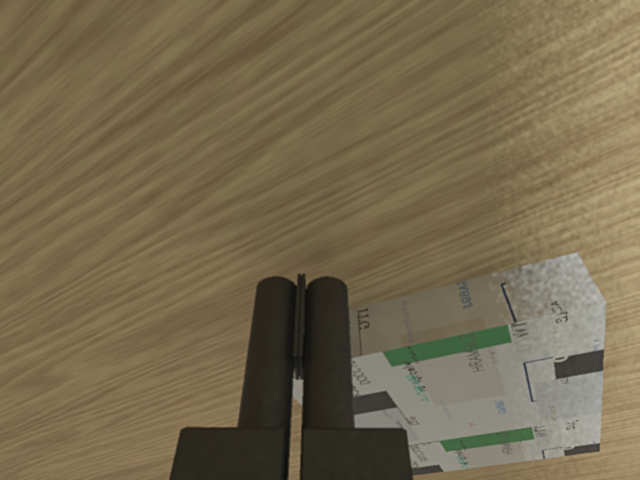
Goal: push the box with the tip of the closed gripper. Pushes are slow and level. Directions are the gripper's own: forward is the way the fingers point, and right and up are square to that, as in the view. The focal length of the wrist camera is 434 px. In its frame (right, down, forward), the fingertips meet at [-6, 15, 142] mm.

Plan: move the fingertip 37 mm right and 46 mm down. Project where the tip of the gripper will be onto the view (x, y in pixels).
[397, 359]

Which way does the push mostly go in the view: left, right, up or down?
right

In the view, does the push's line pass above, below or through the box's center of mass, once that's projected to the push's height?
Through it

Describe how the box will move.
It slides along with almost no turn.

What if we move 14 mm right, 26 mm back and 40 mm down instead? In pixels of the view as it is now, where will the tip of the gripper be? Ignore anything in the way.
[342, 418]

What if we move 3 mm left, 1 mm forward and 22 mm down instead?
[296, 322]

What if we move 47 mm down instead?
[305, 360]
